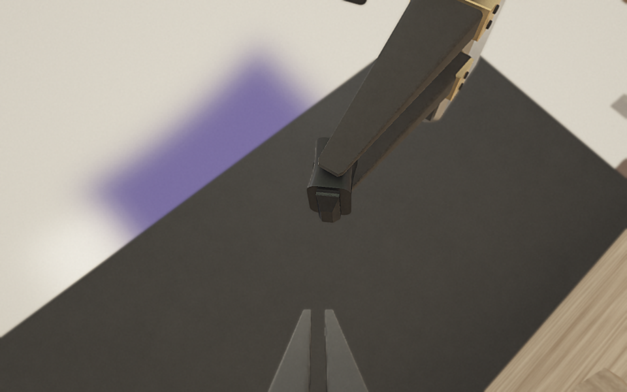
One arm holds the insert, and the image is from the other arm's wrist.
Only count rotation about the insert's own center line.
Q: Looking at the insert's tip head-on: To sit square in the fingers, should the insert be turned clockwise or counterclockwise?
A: Clockwise

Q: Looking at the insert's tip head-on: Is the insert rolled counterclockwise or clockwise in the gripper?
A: Counterclockwise
